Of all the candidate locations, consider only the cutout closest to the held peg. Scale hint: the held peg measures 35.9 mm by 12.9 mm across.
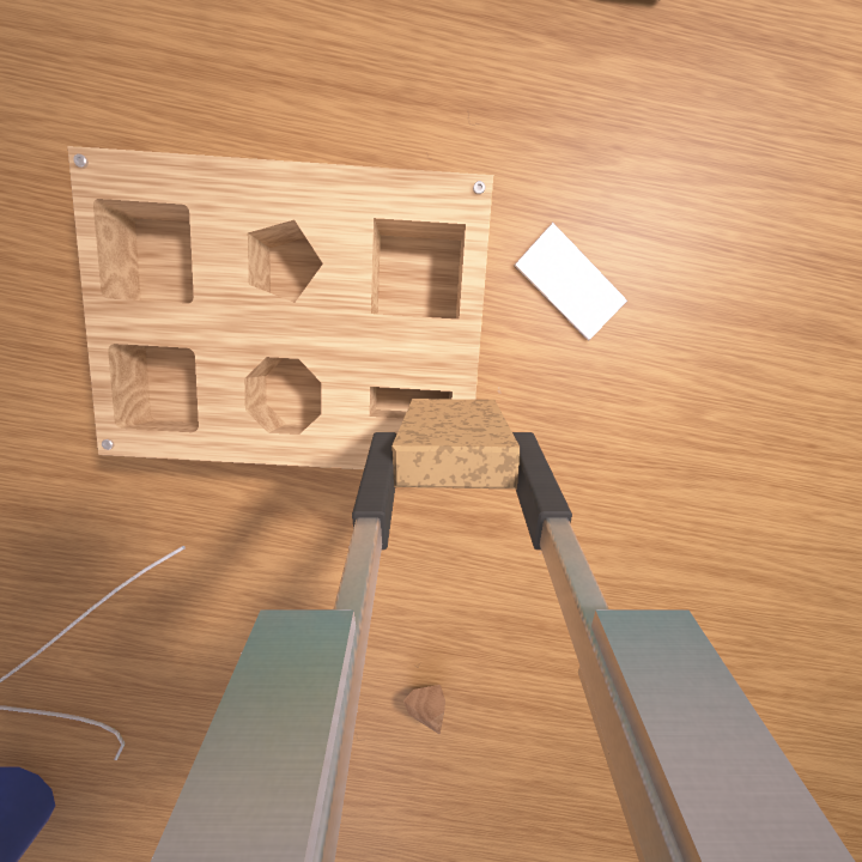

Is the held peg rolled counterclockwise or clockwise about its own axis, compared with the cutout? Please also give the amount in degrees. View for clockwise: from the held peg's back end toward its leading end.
counterclockwise, 3 degrees
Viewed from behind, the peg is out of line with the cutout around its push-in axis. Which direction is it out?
Counterclockwise
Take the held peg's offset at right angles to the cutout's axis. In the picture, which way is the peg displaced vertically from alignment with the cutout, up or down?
Down
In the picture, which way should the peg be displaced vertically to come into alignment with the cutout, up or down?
Up
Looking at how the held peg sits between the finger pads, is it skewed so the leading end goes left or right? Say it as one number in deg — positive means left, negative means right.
-3
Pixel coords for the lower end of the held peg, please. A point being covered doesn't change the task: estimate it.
(453,412)
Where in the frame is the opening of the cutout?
(410,403)
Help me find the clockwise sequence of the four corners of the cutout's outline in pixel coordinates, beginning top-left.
(370,386), (452,391), (450,421), (369,416)
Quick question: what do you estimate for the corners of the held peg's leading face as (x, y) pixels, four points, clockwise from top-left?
(415,400), (491,401), (490,424), (415,423)
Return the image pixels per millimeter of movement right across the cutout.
2.2
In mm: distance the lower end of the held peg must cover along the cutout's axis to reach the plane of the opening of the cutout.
Hard to tell when looking along the axis: about 0 to 15 mm. A look from the side would help.
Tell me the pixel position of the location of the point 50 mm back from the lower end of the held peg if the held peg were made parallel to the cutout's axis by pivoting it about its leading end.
(462,434)
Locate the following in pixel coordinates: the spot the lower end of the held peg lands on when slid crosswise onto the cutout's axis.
(410,404)
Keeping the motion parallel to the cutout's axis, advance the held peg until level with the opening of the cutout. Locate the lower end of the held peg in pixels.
(452,412)
